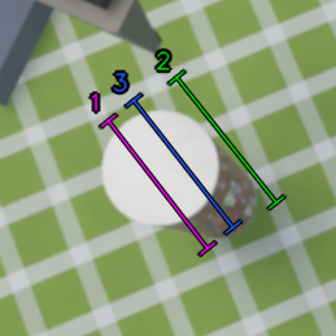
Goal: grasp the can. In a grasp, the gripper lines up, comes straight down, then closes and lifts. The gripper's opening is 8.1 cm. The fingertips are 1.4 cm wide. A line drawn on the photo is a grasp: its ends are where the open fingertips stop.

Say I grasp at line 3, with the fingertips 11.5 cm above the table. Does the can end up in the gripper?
Yes.
